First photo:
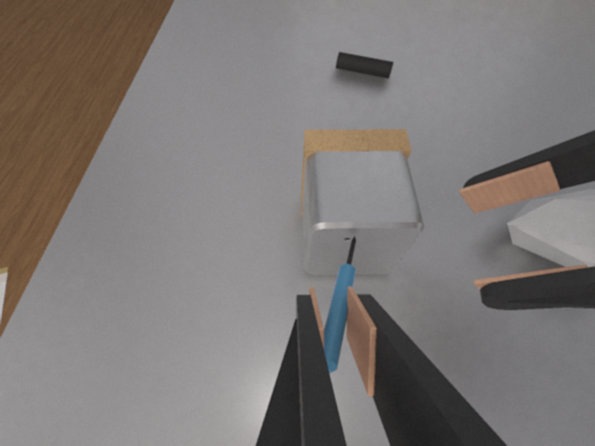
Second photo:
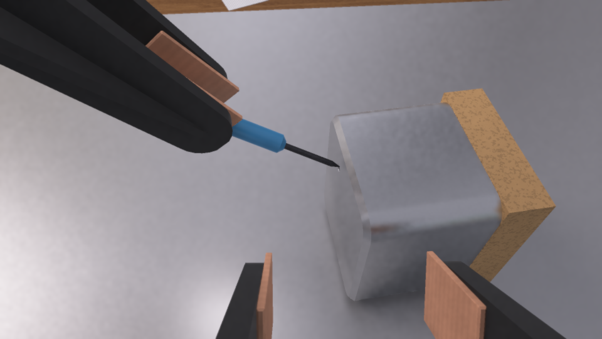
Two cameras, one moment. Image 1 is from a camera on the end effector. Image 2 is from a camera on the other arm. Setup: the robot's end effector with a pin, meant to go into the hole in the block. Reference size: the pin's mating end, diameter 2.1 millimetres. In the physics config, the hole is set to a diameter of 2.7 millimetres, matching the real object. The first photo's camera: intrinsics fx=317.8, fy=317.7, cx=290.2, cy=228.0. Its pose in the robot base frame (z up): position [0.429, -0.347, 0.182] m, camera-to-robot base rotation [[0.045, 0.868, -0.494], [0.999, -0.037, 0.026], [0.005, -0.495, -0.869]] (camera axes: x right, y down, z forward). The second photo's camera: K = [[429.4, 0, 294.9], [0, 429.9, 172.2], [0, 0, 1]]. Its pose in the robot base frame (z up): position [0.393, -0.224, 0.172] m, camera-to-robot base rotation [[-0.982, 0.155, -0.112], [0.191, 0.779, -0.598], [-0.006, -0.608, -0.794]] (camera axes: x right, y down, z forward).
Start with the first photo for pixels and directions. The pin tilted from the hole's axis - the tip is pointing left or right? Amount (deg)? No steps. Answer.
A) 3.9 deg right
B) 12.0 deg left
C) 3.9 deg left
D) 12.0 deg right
D

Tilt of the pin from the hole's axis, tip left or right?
Right

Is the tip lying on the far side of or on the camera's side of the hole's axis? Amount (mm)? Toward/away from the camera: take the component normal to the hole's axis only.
3 mm to the camera's side

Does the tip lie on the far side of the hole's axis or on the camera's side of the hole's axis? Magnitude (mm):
3 mm to the camera's side

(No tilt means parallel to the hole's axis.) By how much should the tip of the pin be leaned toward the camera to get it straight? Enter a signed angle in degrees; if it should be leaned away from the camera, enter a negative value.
25.7°

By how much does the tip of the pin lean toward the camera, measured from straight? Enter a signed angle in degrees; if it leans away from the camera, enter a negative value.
-25.7°

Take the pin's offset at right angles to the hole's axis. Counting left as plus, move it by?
4 mm

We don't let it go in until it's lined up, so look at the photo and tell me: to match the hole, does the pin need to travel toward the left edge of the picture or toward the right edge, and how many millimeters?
Toward the left edge, 4 mm
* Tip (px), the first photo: (354, 236)
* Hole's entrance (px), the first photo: (347, 239)
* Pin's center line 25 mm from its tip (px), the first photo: (346, 273)
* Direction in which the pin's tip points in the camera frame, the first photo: [0.29, -0.59, 0.76]
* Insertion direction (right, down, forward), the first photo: [-0.01, -0.87, 0.49]
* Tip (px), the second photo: (339, 166)
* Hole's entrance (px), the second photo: (338, 167)
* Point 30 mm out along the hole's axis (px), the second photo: (257, 178)
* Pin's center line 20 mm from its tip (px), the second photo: (287, 146)
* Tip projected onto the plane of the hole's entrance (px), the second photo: (341, 166)
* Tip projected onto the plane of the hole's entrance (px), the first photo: (354, 235)

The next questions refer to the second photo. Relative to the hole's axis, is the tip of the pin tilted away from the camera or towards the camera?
Away

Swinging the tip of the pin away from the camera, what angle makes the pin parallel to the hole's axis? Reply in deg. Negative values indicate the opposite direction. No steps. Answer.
-7.4
